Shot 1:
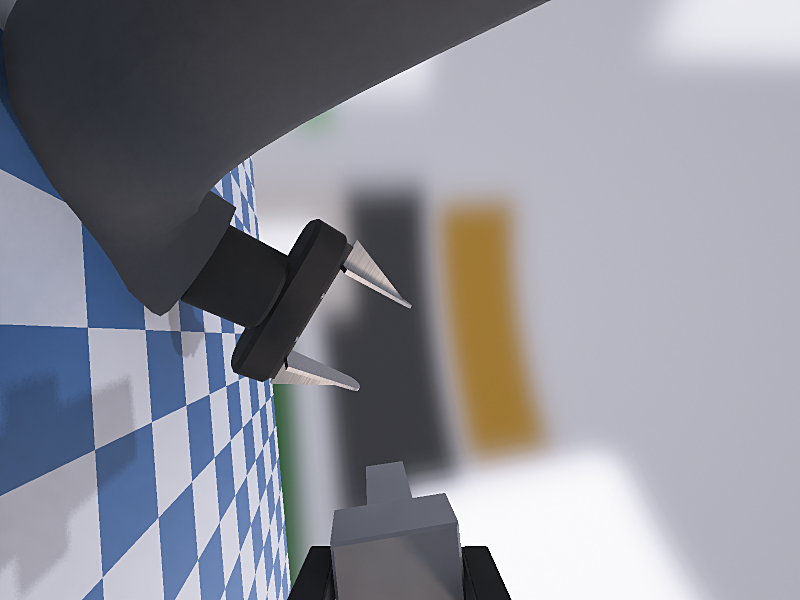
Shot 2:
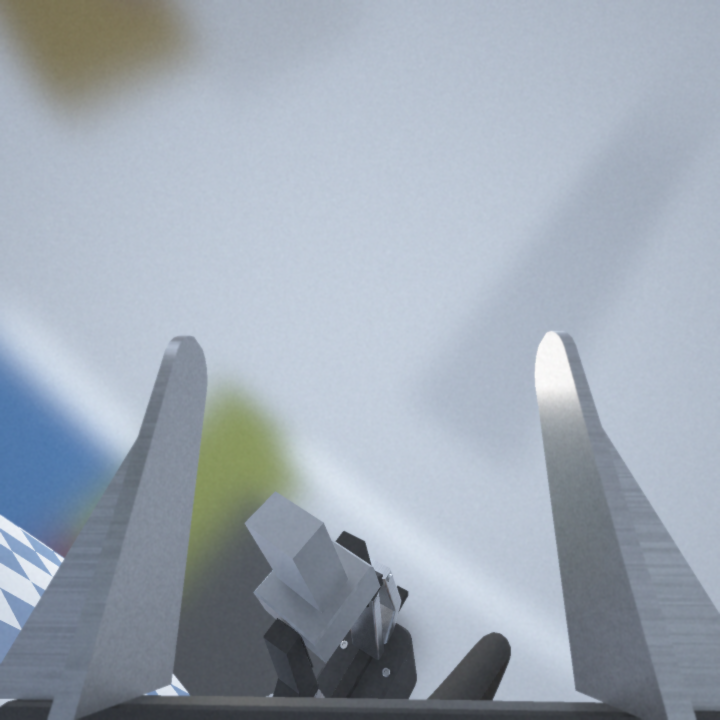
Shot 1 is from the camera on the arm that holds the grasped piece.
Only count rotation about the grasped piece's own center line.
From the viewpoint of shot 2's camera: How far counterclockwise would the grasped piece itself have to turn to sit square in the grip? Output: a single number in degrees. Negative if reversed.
+5.8
